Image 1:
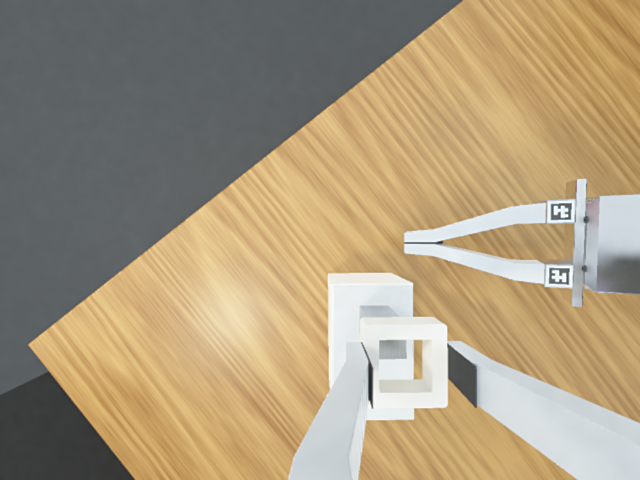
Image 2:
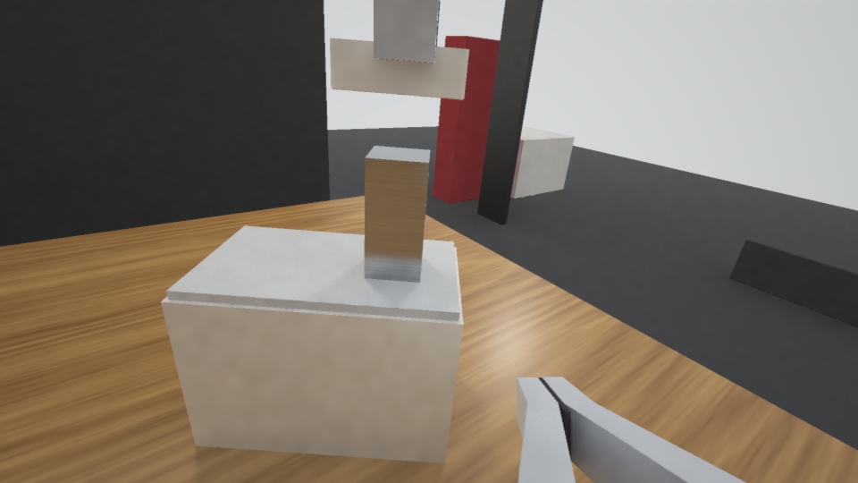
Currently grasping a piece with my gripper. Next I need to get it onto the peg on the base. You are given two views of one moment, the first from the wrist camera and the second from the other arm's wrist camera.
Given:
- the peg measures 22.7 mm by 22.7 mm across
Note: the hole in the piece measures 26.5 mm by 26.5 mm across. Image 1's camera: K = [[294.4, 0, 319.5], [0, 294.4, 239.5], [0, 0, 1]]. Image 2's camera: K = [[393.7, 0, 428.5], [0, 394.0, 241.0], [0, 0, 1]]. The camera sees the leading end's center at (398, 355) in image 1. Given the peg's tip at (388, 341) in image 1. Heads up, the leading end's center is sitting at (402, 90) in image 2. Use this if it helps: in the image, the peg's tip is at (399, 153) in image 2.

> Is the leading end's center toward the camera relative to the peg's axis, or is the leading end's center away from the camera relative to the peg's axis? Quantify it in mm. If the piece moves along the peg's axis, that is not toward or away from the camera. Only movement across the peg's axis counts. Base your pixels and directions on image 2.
0.0 mm
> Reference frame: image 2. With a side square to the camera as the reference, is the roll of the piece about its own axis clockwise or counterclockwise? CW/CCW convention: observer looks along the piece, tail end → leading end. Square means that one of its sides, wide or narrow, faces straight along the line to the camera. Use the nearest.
clockwise
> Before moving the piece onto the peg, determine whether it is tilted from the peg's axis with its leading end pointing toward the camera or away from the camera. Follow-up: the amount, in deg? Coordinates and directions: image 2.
0°
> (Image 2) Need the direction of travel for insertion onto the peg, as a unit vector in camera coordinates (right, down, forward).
[-0.07, 0.91, 0.41]
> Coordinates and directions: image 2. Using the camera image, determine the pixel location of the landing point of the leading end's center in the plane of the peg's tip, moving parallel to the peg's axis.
(399, 153)
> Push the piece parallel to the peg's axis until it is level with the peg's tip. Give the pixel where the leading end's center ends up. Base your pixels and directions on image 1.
(388, 341)
